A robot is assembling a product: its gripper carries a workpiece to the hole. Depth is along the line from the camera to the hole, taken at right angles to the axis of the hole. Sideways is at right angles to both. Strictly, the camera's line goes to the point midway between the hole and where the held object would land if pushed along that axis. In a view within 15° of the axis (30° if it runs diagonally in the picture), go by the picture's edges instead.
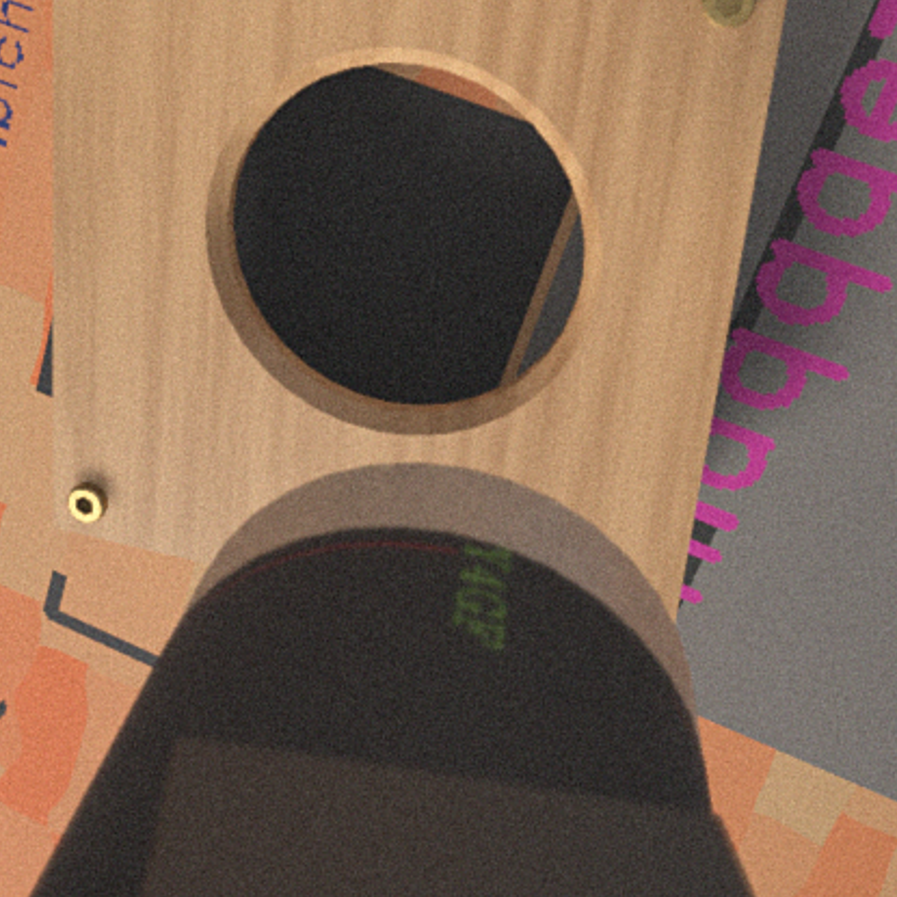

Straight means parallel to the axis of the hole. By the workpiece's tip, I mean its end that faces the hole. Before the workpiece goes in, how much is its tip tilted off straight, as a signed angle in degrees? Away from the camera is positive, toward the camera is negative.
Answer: +3°
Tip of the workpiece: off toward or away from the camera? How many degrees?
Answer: Away, 3°
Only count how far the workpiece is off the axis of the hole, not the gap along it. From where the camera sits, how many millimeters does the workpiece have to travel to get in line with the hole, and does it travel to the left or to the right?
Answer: 21.1 mm, to the left
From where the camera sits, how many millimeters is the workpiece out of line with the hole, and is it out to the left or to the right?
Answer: 21.1 mm, to the right
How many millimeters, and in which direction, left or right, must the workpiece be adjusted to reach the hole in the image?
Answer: 21.1 mm, left
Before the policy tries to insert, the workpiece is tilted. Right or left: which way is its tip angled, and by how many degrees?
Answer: Left, 4 degrees
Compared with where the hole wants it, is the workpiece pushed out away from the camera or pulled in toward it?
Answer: Pushed out
